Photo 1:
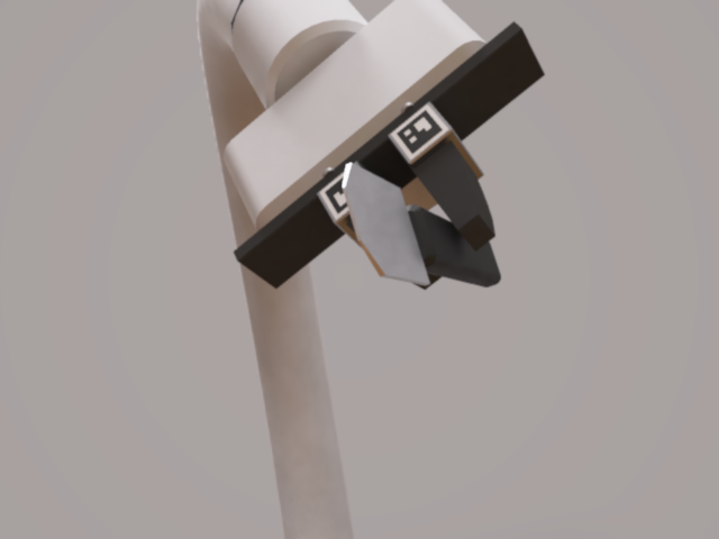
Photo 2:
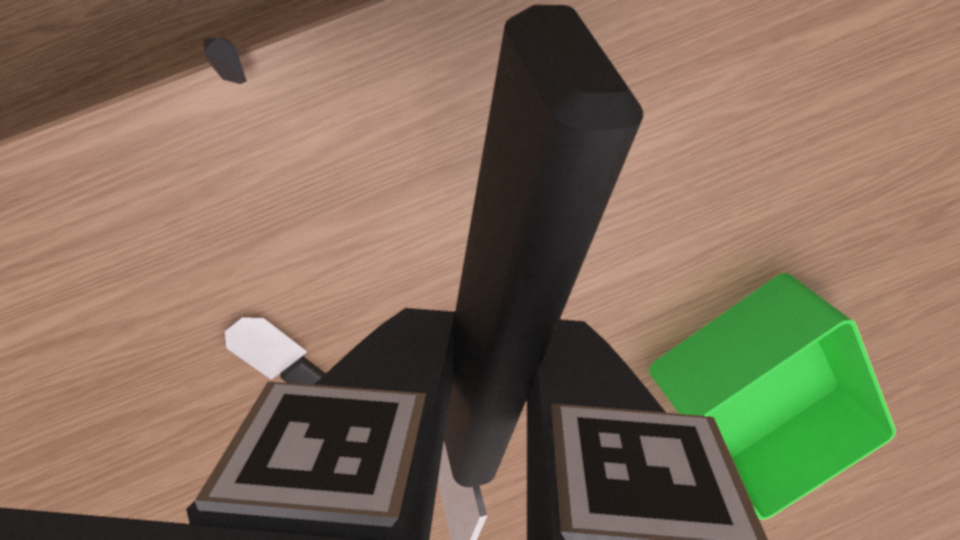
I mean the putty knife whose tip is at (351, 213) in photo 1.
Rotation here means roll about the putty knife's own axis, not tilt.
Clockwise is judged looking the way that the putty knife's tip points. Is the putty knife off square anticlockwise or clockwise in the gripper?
Anticlockwise
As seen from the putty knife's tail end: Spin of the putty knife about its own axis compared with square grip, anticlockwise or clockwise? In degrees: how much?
19.1 deg anticlockwise
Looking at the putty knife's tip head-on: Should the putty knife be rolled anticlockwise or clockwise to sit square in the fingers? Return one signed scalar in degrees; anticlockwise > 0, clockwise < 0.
19.1
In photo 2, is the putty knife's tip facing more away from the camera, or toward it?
Away
